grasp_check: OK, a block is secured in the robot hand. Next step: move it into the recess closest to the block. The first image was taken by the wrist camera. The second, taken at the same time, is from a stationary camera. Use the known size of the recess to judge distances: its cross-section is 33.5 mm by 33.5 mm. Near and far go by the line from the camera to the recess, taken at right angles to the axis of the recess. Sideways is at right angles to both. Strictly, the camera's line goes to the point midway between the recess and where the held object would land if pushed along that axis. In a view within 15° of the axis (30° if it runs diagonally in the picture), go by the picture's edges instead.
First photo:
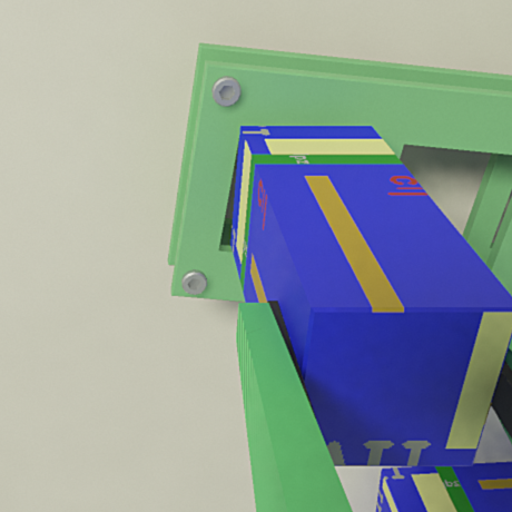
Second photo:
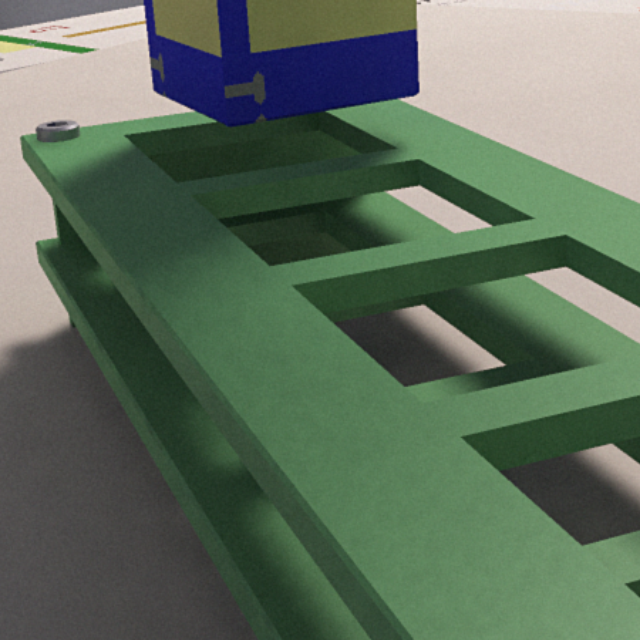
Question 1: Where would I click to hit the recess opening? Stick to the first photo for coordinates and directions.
(293, 198)
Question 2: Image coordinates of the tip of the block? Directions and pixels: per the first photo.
(297, 187)
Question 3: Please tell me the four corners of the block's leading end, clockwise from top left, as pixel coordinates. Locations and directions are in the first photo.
(242, 127), (368, 127), (349, 242), (232, 242)
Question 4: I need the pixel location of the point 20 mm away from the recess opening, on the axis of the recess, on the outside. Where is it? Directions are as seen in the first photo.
(309, 231)
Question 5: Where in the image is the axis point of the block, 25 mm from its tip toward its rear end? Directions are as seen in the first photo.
(319, 230)
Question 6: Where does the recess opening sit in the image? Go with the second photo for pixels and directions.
(254, 141)
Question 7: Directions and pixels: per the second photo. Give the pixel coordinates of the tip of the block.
(282, 95)
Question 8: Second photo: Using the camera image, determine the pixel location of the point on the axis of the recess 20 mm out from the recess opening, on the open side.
(243, 8)
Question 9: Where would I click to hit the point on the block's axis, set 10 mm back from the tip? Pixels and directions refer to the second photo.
(277, 29)
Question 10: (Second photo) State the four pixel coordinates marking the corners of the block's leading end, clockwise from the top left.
(158, 93), (325, 68), (414, 96), (230, 127)
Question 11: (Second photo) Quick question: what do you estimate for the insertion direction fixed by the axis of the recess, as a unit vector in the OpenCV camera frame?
[0.06, 0.93, 0.37]
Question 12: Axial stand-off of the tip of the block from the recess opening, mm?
6.2 mm
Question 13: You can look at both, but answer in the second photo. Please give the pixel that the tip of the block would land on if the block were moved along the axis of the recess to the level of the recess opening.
(285, 134)
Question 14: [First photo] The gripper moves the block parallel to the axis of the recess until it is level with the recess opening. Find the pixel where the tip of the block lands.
(293, 177)
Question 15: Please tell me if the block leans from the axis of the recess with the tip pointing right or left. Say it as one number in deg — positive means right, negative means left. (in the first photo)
0
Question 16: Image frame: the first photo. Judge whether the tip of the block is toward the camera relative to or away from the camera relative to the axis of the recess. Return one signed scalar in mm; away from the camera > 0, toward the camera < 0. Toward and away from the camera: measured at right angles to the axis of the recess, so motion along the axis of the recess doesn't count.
-5.2
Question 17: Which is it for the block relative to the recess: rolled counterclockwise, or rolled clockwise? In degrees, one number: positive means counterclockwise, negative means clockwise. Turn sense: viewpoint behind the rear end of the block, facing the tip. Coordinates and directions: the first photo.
6
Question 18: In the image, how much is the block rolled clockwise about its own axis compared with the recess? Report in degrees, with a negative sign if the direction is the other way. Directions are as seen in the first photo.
-6
